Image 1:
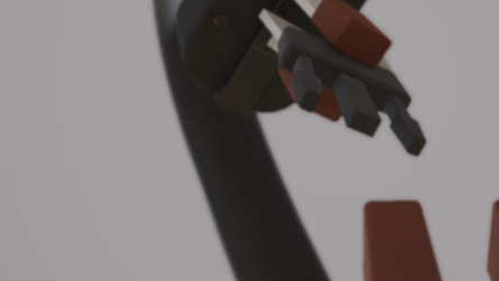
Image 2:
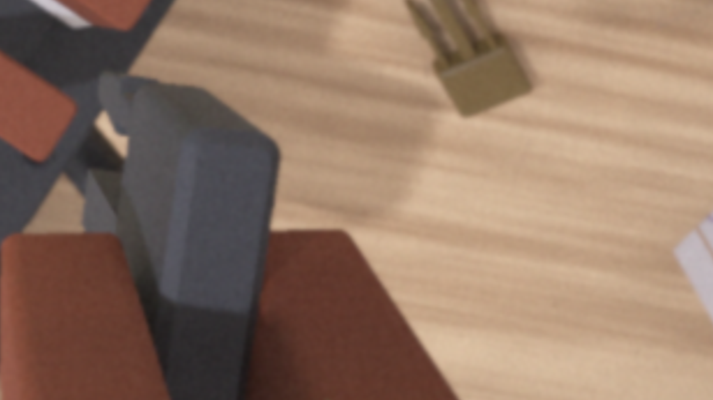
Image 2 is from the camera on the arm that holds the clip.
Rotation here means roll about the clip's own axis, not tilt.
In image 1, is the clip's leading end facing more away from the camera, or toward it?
Toward

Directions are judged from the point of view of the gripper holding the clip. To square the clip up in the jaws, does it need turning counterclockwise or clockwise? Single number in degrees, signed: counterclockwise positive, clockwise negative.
7

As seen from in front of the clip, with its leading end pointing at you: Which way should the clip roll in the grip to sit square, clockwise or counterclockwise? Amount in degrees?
7° clockwise
